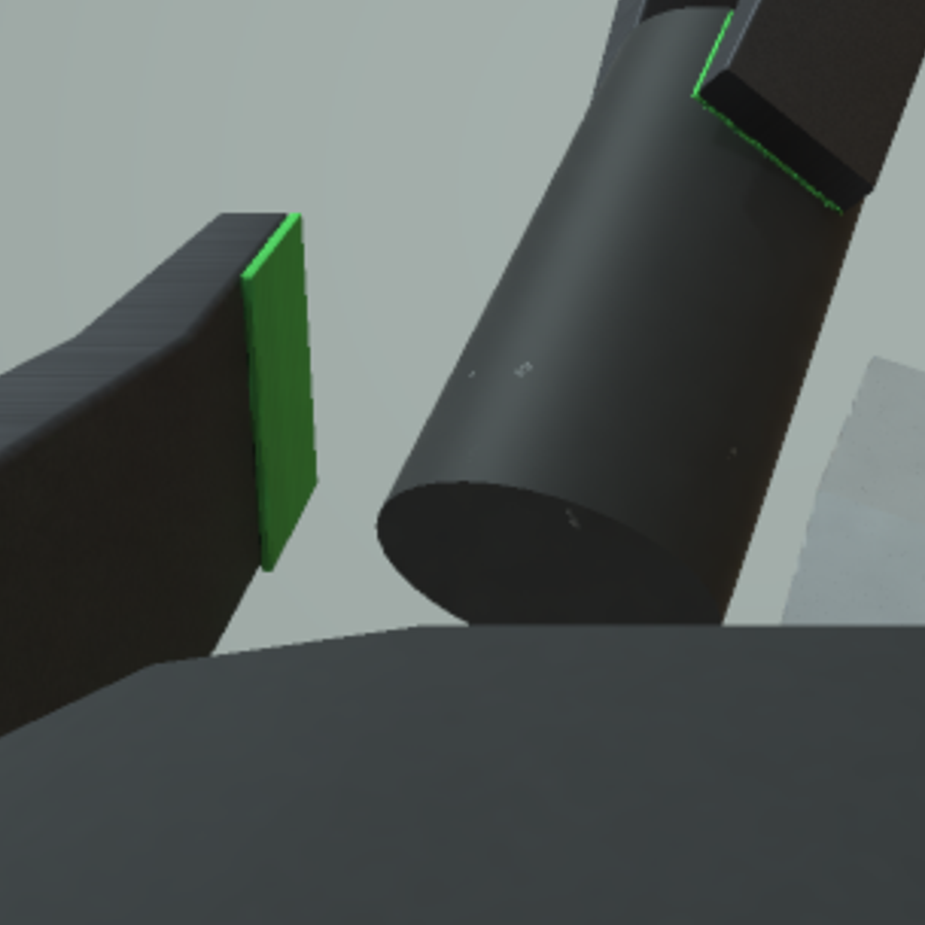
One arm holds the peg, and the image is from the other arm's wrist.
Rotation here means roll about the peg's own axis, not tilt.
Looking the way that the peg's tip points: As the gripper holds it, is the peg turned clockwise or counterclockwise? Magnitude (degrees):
31° clockwise

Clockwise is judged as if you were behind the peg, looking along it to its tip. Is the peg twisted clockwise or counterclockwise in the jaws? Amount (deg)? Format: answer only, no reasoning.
31° clockwise

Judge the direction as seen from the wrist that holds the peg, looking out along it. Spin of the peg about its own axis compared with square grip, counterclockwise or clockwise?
clockwise

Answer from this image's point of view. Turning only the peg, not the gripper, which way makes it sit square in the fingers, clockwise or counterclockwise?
clockwise
